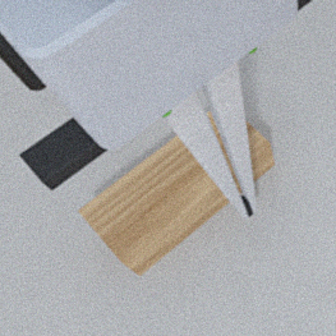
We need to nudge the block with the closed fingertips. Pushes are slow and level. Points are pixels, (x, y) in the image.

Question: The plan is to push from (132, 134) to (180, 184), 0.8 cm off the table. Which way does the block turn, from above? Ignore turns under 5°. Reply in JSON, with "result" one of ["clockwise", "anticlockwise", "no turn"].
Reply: {"result": "no turn"}
